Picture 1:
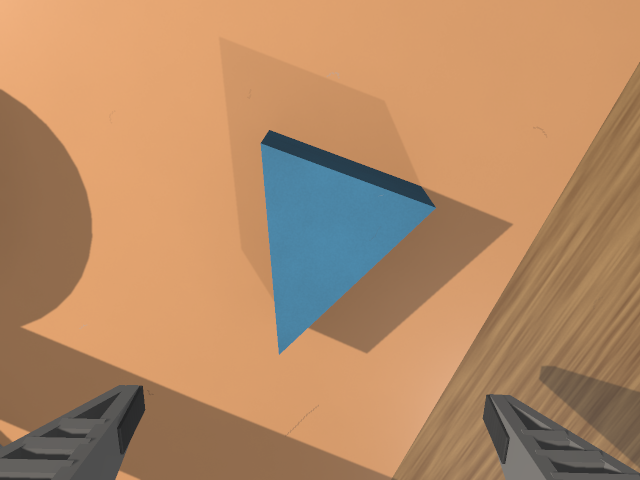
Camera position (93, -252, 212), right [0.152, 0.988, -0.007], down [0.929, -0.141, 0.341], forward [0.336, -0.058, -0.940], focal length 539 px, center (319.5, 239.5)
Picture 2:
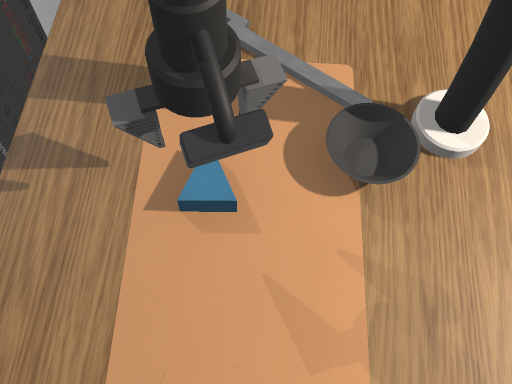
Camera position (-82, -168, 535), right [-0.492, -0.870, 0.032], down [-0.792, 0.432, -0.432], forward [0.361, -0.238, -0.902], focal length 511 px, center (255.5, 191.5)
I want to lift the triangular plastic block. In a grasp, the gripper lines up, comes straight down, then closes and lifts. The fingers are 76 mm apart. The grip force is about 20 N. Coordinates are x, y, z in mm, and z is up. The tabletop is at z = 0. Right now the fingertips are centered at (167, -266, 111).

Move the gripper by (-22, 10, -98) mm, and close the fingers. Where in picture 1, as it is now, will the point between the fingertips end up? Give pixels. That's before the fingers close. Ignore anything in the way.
(335, 189)

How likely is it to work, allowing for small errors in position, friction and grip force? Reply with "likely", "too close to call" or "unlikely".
likely
